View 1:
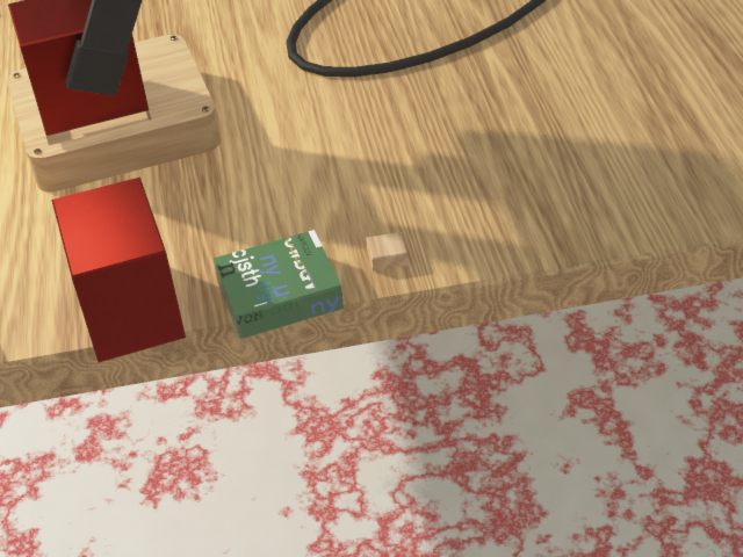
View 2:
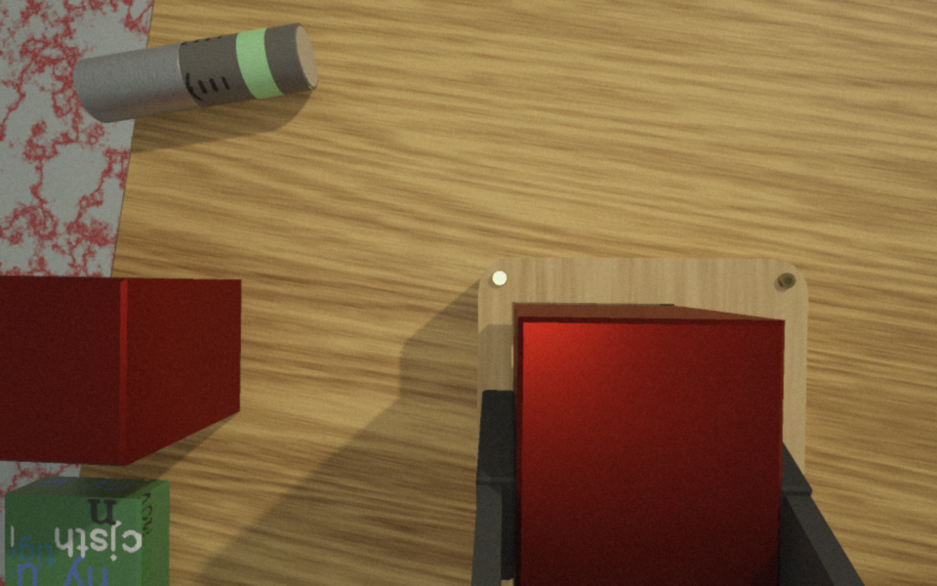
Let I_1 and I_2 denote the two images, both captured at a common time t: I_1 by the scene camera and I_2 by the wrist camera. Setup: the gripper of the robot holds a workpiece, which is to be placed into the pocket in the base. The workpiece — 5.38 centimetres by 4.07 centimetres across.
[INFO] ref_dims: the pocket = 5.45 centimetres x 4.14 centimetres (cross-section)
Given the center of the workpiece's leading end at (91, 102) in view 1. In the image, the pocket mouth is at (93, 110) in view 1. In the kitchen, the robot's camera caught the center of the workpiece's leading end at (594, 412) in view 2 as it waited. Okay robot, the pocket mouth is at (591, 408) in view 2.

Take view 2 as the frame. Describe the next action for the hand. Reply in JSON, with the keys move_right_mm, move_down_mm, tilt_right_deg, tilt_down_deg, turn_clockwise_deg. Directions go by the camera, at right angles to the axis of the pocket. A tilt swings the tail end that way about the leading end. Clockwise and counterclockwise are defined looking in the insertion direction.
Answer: {"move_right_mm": -0.1, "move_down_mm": 0.1, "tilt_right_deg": 0, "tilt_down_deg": 0, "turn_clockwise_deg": 0}
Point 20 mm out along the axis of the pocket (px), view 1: (85, 79)
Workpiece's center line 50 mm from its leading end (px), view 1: (70, 21)
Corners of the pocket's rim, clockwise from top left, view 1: (35, 101), (135, 76), (152, 119), (48, 145)
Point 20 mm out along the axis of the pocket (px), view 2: (603, 427)
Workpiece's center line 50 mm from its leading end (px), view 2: (639, 479)
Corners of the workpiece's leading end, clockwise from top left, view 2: (517, 307), (675, 309), (672, 518), (515, 512)
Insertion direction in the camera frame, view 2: [0.07, -0.02, 1.00]
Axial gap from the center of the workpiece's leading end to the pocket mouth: 5.1 mm
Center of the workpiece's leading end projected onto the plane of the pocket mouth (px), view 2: (591, 408)
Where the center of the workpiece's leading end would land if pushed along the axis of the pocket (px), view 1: (93, 110)
